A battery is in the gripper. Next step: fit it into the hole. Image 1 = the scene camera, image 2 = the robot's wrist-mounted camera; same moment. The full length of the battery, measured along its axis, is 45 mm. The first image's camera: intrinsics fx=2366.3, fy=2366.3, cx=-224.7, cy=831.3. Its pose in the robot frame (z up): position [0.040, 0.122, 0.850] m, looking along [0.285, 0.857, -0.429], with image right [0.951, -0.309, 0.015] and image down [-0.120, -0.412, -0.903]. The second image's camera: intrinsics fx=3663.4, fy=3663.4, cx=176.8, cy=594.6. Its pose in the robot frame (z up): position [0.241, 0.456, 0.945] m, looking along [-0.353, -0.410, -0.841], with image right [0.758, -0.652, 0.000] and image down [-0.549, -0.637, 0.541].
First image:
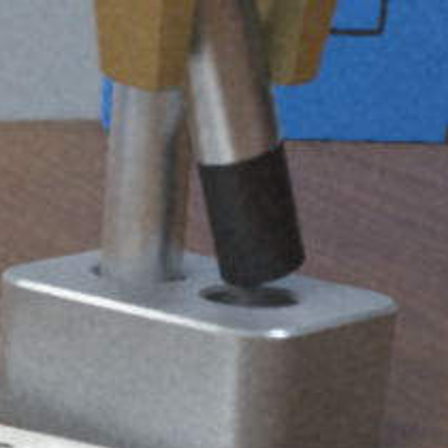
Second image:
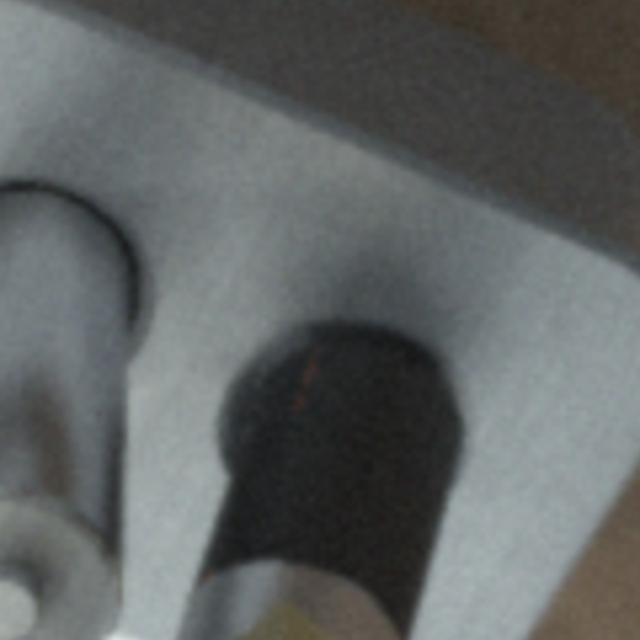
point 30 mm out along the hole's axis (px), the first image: (277, 40)
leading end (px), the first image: (263, 270)
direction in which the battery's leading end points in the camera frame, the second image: [0.24, -0.70, 0.68]

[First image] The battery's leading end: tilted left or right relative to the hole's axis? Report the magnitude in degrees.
right, 16°

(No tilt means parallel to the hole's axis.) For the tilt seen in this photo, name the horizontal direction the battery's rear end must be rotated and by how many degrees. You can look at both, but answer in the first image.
Right, 16°
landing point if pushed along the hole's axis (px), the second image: (359, 389)
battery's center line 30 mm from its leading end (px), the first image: (215, 30)
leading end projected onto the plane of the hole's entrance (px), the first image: (261, 292)

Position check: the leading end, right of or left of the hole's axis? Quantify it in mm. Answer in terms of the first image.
right, 1.1 mm
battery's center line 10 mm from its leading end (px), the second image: (318, 557)
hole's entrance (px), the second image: (346, 430)
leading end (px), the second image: (362, 417)
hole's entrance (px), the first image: (251, 296)

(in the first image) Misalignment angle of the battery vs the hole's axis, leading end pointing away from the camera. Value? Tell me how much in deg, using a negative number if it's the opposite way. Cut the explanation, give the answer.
+10

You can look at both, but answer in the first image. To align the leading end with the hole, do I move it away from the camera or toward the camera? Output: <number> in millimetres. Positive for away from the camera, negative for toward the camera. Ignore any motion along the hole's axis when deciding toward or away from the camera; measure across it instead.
-2.2

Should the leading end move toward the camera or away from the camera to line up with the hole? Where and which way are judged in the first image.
toward

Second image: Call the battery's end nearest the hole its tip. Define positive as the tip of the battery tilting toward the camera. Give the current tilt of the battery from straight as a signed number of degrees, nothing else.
12

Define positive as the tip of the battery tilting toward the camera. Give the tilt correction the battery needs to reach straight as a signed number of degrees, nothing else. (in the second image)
-12
